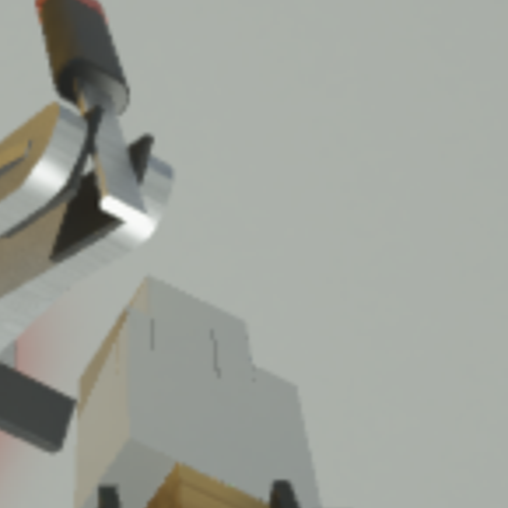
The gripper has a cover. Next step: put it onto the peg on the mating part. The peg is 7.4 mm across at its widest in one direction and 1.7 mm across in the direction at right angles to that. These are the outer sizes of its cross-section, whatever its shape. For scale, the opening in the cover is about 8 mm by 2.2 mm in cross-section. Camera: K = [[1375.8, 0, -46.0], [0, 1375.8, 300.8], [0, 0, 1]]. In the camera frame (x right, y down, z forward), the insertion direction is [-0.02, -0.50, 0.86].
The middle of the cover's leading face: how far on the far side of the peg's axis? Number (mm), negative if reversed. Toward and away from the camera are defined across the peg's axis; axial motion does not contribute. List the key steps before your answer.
Leading end at (181, 321), peg at (126, 212)
Gap along the axis ≈ 34.8 mm
Pushed straight on, it lands at (141, 189)
Its miss has a component of 18.1 px nearer to the camera
Scale that way ≈ 6.5 px/mm
Offset = 18.1 / 6.5 = 2.8 mm
Answer: -2.8
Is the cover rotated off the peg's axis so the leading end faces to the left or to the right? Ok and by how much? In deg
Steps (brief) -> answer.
Leading end at (181, 321)
30 mm back along its center line: (195, 479)
If it were straight, that would be at (231, 483)
The difference has a component of 34.0 px to the left
At about 10.59 px/mm, that's 34.0 / 10.59 = 3.2 mm
Its back end leans asin(3.2 / 30) = 6° that way, so its leading end points to the right
Answer: right, 6 deg
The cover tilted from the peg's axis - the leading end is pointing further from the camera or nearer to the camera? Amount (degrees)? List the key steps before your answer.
If it were straight, the cover would be seen about 33° from end-on
It's seen about 30° from end-on
Its back end leans 33 - 30 = 3° nearer to the camera, so its leading end points further from the camera
Answer: further, 3 deg
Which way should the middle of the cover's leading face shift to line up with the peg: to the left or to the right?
left
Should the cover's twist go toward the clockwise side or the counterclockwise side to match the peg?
clockwise
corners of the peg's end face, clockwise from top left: (107, 196), (151, 219), (144, 229), (100, 205)
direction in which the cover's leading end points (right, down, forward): [0.10, -0.49, 0.86]
